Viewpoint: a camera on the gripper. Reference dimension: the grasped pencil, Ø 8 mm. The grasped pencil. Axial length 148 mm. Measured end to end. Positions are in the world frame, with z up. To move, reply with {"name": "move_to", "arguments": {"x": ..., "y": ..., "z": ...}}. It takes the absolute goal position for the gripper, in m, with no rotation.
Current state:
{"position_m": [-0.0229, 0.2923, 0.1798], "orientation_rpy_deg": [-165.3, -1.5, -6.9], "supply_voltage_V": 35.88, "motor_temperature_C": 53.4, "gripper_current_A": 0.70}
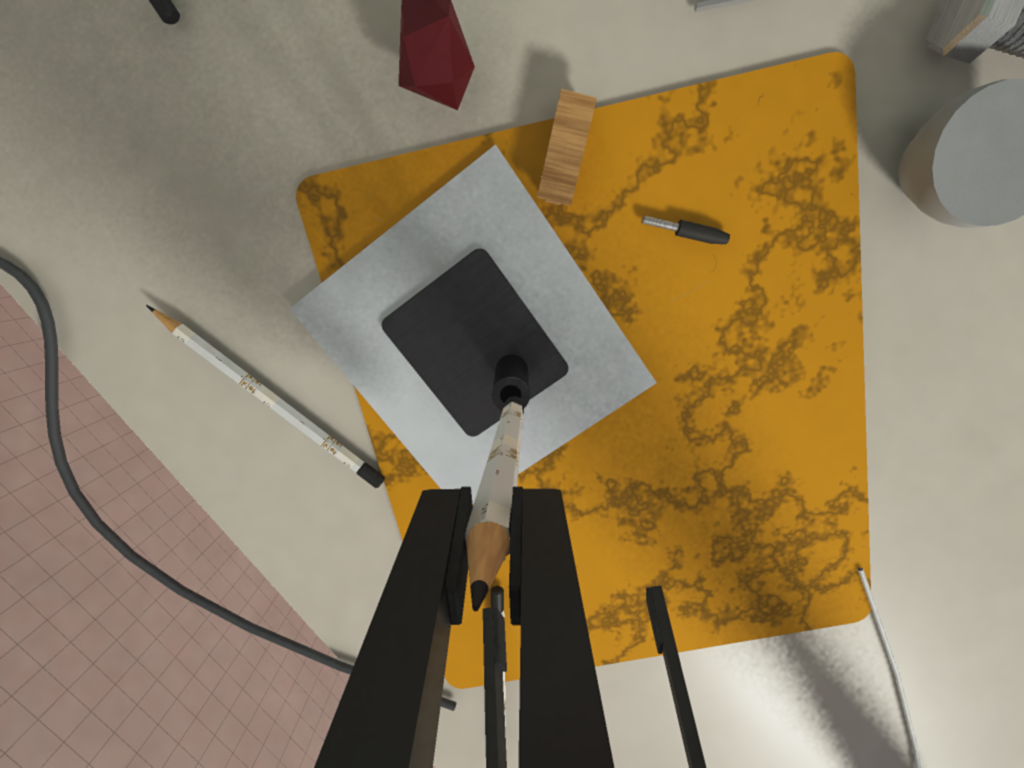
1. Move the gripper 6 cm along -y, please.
{"name": "move_to", "arguments": {"x": -0.0229, "y": 0.2323, "z": 0.1798}}
